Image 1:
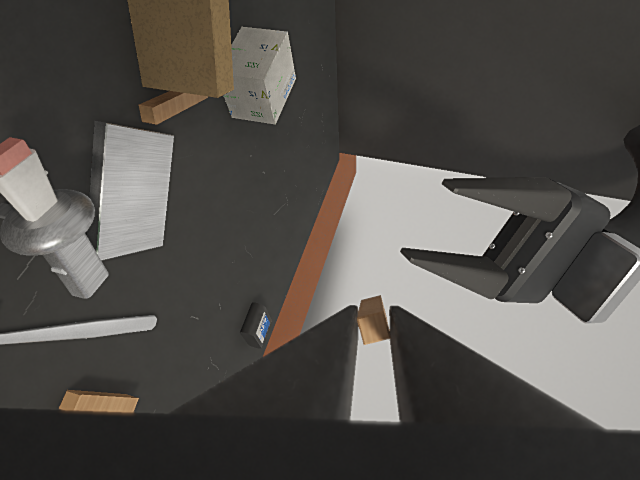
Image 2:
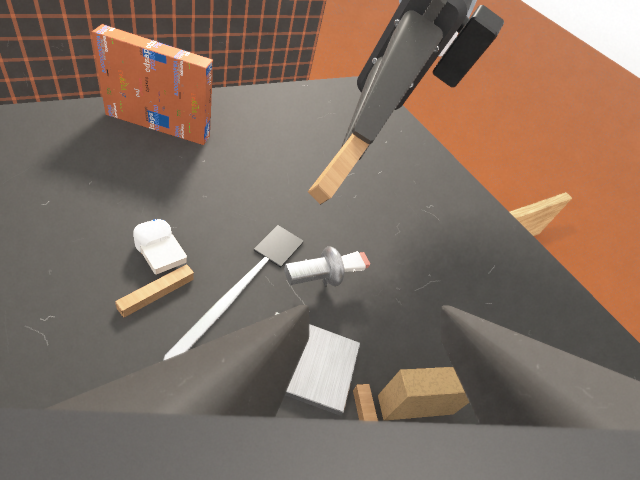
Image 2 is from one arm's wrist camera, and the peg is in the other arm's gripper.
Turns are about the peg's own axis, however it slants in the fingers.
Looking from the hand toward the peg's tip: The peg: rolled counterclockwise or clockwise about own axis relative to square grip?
Counterclockwise
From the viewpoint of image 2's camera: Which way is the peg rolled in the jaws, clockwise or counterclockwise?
Clockwise
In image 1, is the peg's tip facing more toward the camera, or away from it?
Away
